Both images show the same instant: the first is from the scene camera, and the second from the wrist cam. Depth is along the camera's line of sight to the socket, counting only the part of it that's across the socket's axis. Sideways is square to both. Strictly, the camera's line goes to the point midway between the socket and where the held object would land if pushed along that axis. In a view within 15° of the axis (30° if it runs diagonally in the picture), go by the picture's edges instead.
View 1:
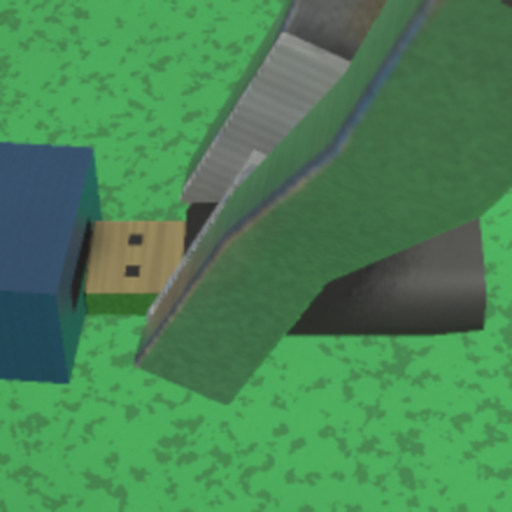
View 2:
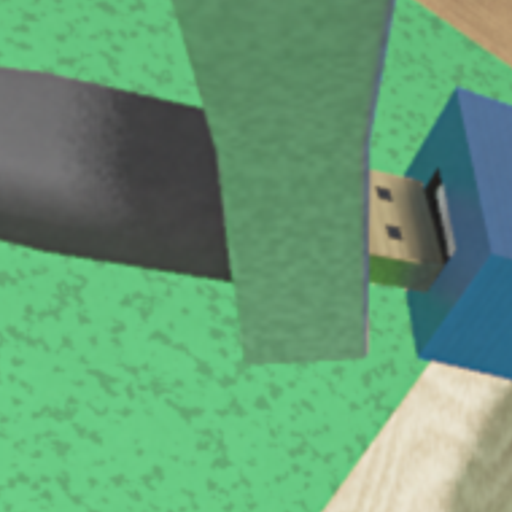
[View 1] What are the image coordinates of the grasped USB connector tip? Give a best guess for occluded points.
(89, 268)

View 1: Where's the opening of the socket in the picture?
(81, 263)

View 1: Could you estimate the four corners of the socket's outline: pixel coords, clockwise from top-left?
(89, 212), (92, 240), (73, 316), (70, 289)

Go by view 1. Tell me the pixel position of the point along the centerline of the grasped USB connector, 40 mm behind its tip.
(411, 268)

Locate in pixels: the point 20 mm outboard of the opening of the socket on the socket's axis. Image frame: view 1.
(242, 274)

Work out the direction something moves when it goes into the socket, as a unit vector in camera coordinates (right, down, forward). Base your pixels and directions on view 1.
[-0.99, -0.05, 0.10]

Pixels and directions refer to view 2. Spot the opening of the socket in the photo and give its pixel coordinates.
(436, 223)

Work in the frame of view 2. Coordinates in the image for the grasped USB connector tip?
(425, 236)

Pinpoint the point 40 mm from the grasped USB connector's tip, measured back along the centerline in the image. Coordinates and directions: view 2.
(67, 167)

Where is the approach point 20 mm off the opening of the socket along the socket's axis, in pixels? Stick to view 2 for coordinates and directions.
(267, 175)

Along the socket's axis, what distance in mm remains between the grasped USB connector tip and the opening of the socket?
0.7 mm

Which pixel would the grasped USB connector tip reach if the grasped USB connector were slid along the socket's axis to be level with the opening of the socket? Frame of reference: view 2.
(430, 238)

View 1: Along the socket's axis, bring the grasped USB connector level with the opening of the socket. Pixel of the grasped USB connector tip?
(83, 267)

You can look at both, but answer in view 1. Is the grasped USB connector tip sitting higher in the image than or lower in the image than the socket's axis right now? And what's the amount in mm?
lower, 0.4 mm

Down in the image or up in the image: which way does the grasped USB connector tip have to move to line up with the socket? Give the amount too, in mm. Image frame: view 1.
up, 0.4 mm

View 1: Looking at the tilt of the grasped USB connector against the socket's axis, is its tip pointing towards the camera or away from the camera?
towards

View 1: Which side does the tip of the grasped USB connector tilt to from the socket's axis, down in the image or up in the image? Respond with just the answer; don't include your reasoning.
down

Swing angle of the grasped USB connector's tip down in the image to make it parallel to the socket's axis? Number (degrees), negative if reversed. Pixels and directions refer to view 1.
-4

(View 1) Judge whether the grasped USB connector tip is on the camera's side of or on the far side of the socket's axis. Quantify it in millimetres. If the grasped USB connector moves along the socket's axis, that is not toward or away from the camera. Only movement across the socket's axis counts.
far side, 1.6 mm

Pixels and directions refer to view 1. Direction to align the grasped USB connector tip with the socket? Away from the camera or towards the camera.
towards

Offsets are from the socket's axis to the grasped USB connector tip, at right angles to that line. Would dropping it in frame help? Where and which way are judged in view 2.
No
